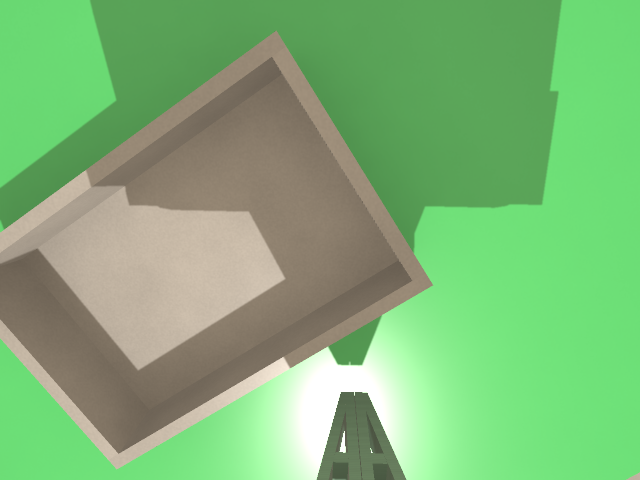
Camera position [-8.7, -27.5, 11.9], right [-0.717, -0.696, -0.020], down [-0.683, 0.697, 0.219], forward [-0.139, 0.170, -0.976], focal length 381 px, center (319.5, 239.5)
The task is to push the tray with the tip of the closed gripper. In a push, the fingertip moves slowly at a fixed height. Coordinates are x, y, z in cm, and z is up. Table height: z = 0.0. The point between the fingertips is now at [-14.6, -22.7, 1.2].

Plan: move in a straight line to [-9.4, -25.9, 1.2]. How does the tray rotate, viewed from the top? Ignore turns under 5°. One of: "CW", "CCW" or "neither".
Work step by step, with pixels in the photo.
The push goes from [353, 400] to [304, 214].
In the photo, it goes mostly up.
The center of mass is at [204, 263]. Projected to the push's height, it's at [199, 267].
The push's line passes right of the center of mass.
Pushing up, right of the center of mass, turns it counterclockwise.
Answer: CCW
